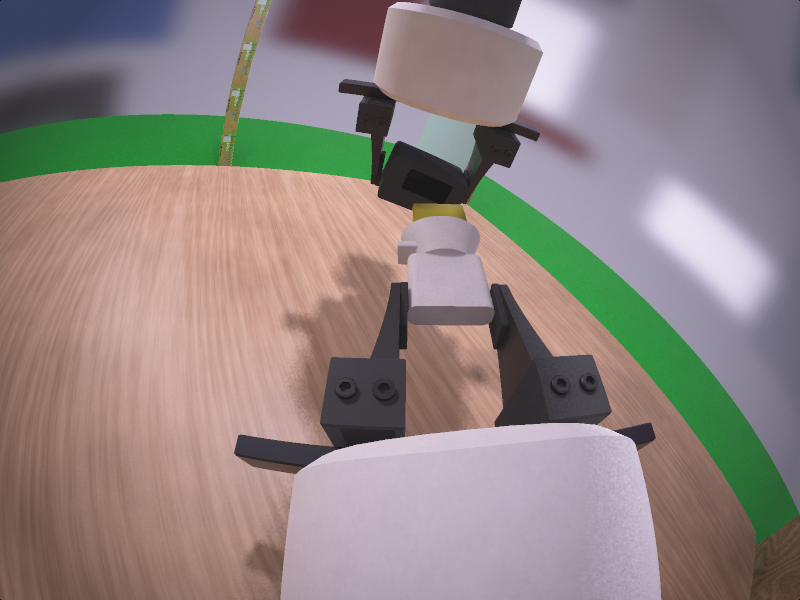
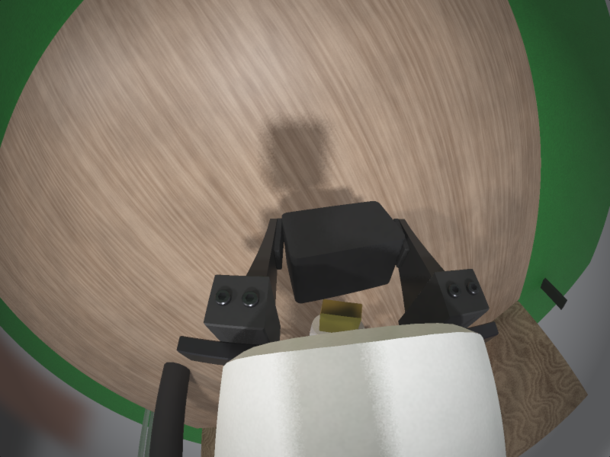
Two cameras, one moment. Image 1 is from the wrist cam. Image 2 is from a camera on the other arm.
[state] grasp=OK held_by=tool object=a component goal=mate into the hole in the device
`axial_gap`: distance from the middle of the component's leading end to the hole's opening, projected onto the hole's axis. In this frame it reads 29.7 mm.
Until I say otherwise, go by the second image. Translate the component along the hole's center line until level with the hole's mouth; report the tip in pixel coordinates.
[347, 276]
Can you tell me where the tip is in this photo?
[341, 308]
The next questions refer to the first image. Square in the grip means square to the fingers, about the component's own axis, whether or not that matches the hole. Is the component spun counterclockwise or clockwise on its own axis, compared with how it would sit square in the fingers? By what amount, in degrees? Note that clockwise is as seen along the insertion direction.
0.0 degrees
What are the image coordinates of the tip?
[437, 212]
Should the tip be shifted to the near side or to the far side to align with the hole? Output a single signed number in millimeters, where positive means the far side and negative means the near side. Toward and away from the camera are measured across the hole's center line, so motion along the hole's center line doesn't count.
-1
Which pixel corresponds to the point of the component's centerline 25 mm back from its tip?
[441, 241]
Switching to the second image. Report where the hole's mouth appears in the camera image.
[341, 276]
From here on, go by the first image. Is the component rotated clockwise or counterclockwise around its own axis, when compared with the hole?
Counterclockwise
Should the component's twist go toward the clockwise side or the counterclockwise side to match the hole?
clockwise
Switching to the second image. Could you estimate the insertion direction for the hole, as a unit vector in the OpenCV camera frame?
[-0.02, -0.78, -0.63]
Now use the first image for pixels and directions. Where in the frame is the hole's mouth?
[427, 187]
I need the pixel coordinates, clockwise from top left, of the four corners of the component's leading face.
[414, 203], [461, 204], [458, 222], [413, 220]
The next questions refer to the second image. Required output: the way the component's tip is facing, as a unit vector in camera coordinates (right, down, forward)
[-0.02, -0.78, -0.63]
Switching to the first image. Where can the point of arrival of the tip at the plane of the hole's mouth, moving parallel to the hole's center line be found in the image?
[433, 187]
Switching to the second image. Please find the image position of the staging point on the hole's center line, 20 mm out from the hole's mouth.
[337, 298]
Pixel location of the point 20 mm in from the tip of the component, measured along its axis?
[338, 324]
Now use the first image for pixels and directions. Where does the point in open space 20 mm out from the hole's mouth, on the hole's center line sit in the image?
[429, 203]
